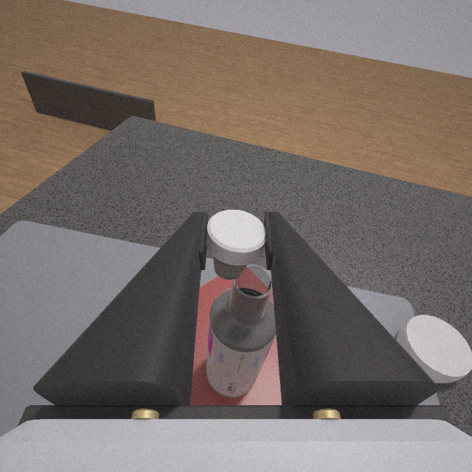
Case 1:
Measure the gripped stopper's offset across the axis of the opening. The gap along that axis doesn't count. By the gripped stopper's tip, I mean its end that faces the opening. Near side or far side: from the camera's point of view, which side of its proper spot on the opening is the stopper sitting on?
Near side
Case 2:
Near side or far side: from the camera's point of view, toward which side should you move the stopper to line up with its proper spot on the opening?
Far side
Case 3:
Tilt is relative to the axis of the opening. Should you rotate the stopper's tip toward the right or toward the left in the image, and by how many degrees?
Toward the right, 4°
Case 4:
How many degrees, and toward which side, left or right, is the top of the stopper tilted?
4 degrees, right
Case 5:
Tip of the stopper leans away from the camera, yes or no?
No
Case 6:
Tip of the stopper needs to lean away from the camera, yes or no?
Yes
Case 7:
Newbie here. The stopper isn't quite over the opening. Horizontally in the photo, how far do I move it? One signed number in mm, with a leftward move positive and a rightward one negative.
-12 mm
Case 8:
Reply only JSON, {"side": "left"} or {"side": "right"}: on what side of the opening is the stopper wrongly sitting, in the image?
{"side": "left"}
